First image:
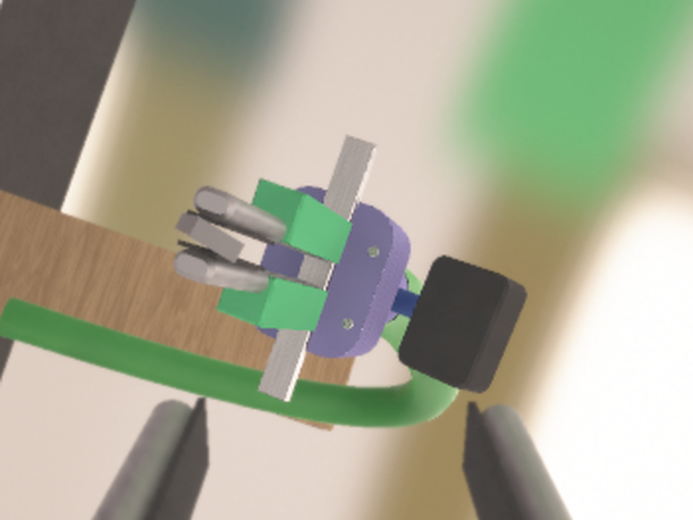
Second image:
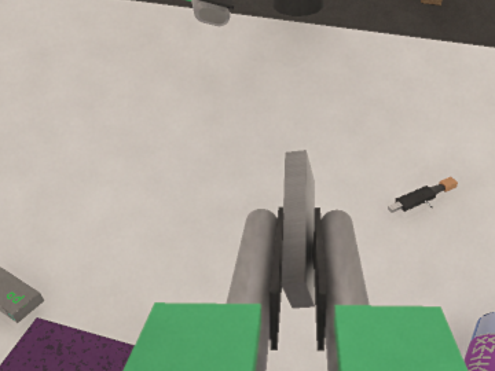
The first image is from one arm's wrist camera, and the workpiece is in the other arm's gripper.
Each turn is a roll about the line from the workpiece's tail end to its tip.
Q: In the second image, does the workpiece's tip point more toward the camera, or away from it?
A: Away

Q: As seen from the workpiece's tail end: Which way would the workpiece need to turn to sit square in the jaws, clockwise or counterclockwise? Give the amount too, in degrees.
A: Clockwise, 11°
